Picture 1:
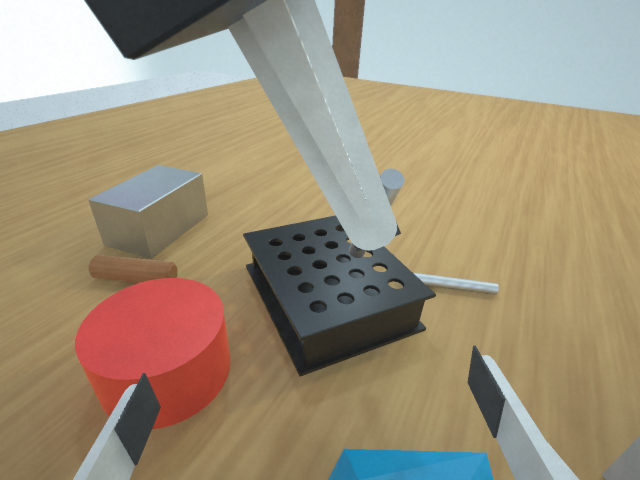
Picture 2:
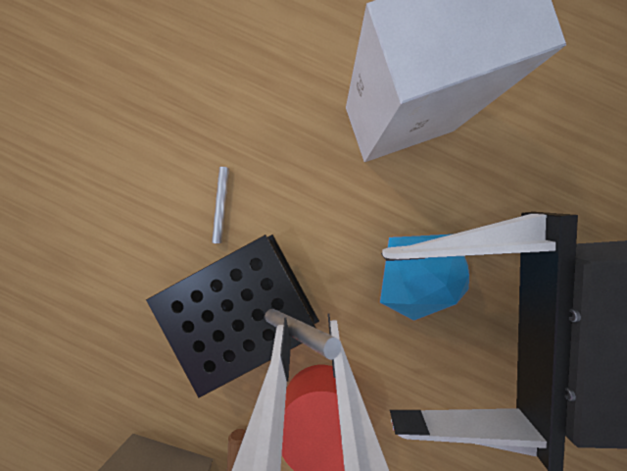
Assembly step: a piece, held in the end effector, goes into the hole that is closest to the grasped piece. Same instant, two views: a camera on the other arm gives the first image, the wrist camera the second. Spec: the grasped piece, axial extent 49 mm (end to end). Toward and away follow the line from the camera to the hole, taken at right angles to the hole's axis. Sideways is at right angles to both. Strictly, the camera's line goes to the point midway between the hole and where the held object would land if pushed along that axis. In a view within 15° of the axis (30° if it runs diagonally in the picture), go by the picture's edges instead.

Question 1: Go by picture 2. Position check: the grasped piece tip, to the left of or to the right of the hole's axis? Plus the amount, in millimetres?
right, 0.3 mm
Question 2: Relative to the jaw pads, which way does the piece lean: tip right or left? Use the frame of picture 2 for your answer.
left
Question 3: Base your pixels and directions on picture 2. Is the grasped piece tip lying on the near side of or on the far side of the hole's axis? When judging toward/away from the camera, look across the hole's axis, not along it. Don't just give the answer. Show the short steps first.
Picture 2: tip at [271, 315], hole at [277, 304]
Picture 1: tip at [357, 250], hole at [345, 298]
Let g be the gap along the axis, d the offset away from picture 2's camera, and s the offset to the right in picture 2
s ≈ 0.3 mm
In picture 2 it looks 5.7 mm out along the axis: 0.32 g + 0.95 d = 5.7
In picture 1 it looks 18.4 mm out along the axis: 0.75 g + 0.29 d - 0.6 s = 18.4
Solving: g = 25.8 mm, d = -2.7 mm
=> near side
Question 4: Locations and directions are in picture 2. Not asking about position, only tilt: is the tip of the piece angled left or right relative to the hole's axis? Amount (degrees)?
left, 25°
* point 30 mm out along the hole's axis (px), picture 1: [352, 238]
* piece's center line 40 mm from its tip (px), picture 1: [383, 196]
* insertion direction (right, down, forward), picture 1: [-0.04, 0.83, 0.55]
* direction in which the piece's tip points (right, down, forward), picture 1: [-0.08, 0.39, 0.92]
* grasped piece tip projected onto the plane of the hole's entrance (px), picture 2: [280, 300]
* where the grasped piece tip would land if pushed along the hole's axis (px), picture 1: [350, 301]
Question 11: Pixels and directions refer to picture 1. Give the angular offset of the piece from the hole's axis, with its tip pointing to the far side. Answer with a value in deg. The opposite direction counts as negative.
+32
